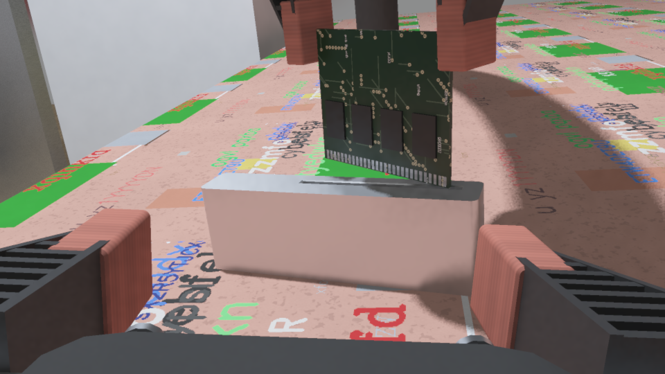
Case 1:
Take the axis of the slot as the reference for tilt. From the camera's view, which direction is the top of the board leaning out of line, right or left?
Right
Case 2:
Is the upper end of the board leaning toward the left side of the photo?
No
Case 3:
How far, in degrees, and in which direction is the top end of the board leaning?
1.8° to the right
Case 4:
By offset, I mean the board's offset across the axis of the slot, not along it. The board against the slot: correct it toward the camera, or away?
toward the camera
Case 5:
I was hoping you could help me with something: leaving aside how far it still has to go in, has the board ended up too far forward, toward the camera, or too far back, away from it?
back
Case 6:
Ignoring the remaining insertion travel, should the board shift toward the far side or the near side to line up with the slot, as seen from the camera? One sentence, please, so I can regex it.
It should shift toward the near side.
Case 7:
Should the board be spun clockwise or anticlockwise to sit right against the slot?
anticlockwise
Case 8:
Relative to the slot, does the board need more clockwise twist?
No.
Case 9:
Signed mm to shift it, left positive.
2.1 mm
